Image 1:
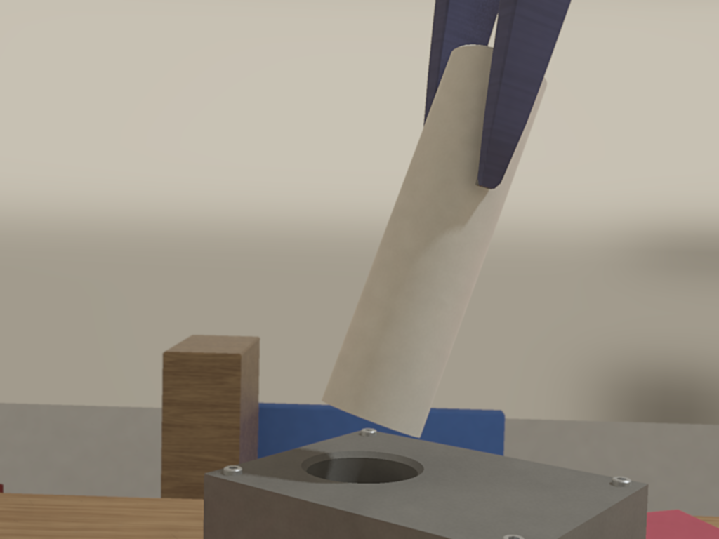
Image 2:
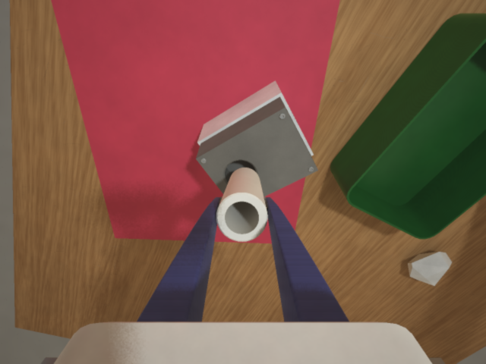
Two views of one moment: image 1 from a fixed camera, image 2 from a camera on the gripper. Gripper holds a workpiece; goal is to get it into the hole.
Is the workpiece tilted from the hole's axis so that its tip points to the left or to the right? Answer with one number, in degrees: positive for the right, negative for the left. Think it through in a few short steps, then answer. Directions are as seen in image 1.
Tip at (370, 418)
50 mm back along its center line: (431, 253)
If it were straight, that would be at (375, 240)
The difference has a component of 57.5 px to the right
At about 3.55 px/mm, that's 57.5 / 3.55 = 16.2 mm
Its tail end leans asin(16.2 / 50) = 19° that way, so its tip points to the left
=> -19

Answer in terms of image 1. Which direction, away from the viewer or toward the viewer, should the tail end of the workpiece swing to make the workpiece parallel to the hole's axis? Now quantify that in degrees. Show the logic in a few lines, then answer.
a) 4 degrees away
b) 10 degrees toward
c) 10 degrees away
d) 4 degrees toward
If it were straight, the workpiece would be seen about 78° from end-on
It's seen about 88° from end-on
Its tail end leans 88 - 78 = 10° away from the viewer, so its tip points toward the viewer
=> b

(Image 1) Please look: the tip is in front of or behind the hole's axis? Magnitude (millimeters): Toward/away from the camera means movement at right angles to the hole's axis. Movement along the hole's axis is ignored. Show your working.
Image 1: tip at (370, 418), hole at (362, 466)
Image 2: tip at (244, 182), hole at (240, 175)
Let g be the gap along the axis, d the offset away from image 1's camera, and s the offset to the right in image 1
s ≈ 1.9 mm
In image 1 it looks 13.1 mm out along the axis: 0.97 g + 0.26 d = 13.1
In image 2 it looks 4.2 mm across the axis (right is positive): -0.93 d + 0.37 s = 4.2
Solving: g = 14.5 mm, d = -3.8 mm
=> in front, 3.8 mm
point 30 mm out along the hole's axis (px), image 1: (365, 361)
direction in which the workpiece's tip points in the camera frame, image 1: [-0.35, 0.93, -0.10]
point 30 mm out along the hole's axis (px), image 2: (240, 191)
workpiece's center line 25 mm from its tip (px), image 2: (244, 188)
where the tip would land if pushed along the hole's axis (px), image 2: (244, 175)
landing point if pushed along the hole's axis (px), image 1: (368, 469)

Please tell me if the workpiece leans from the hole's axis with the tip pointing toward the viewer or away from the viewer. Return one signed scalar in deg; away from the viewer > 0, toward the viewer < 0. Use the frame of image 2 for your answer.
21

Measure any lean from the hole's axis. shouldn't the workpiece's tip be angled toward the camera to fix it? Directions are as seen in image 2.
yes
